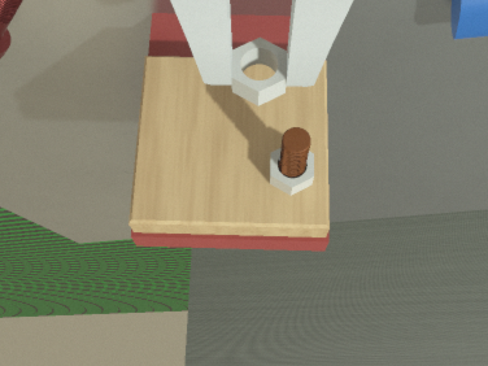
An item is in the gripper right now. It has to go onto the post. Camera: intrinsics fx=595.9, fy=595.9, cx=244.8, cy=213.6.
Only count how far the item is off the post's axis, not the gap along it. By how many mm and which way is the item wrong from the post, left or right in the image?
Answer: 11.2 mm left
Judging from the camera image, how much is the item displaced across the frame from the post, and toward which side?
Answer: 11.2 mm toward the left
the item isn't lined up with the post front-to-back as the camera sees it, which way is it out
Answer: back, away from the camera
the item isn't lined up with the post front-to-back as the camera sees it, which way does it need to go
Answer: forward, toward the camera
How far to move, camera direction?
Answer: 5.7 mm toward the camera.
